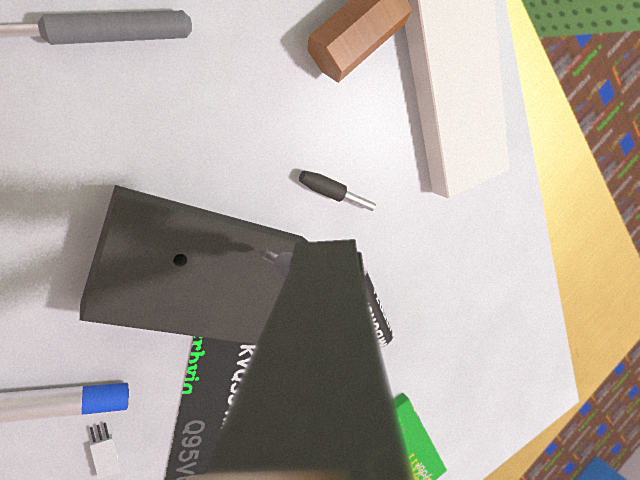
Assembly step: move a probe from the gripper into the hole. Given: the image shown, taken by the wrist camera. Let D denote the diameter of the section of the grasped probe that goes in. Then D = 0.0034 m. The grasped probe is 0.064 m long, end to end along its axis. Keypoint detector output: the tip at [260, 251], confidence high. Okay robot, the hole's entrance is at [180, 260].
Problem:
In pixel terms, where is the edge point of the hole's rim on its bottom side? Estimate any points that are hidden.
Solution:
[181, 266]
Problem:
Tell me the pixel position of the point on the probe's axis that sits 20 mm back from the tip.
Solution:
[282, 262]
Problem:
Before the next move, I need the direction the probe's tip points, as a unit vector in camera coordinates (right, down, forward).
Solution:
[-0.50, -0.18, 0.85]
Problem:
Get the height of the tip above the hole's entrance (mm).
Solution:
2.6 mm
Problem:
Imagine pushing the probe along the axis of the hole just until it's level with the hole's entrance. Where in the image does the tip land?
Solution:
[257, 249]
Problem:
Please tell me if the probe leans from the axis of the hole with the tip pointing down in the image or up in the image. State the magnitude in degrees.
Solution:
Down, 7°
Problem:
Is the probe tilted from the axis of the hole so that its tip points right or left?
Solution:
Left
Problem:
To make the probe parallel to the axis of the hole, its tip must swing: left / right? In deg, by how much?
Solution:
Right, 6°
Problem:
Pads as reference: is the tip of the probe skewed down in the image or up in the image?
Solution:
Down
